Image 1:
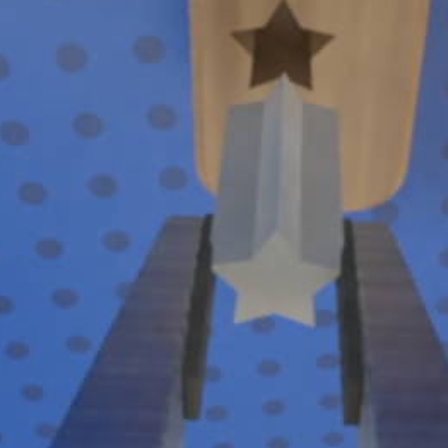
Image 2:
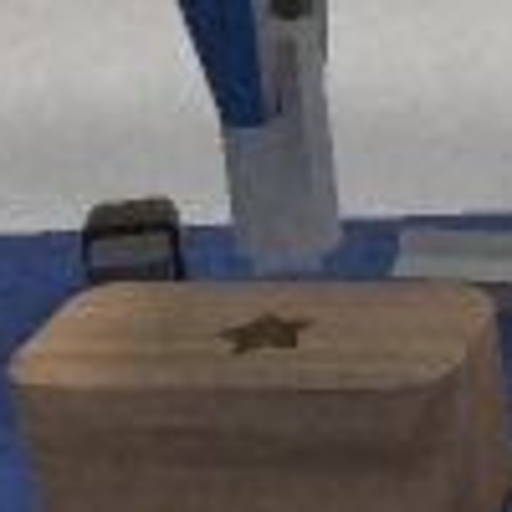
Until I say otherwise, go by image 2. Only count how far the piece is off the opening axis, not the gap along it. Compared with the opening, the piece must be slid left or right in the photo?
Left

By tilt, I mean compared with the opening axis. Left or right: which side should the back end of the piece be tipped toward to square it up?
Left

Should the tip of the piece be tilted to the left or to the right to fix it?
The tip should be tilted to the right.

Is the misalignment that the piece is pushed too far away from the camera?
No

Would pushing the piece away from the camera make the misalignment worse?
No
